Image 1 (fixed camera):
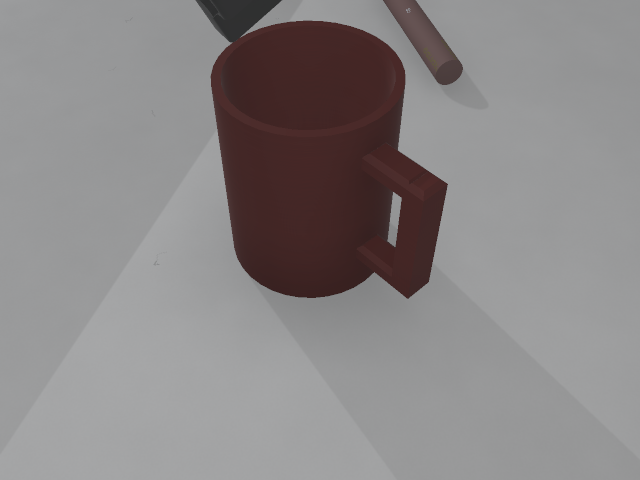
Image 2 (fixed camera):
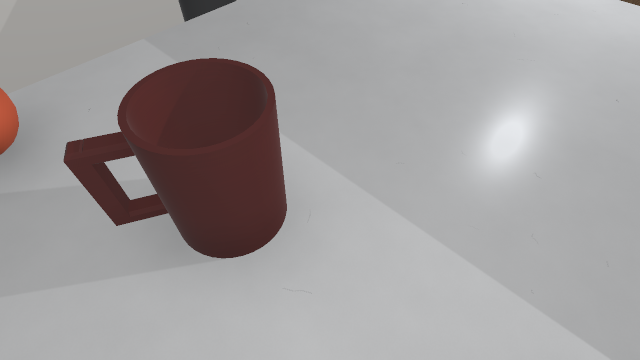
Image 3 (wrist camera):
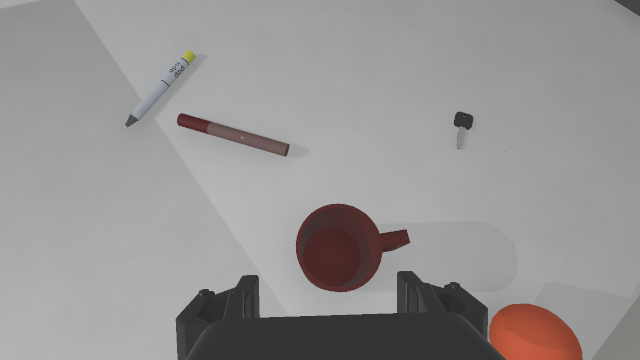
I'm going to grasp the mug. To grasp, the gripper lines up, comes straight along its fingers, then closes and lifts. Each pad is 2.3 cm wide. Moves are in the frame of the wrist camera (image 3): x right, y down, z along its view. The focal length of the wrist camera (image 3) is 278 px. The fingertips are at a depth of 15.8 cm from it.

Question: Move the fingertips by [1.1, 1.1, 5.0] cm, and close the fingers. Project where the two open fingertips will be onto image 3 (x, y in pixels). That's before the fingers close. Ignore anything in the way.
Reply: [289, 283] and [393, 280]

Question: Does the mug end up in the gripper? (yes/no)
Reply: no

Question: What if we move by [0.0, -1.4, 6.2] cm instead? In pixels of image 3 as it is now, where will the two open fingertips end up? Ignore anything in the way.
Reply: [276, 245] and [375, 243]

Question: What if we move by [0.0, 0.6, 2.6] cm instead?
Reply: [268, 289] and [385, 286]
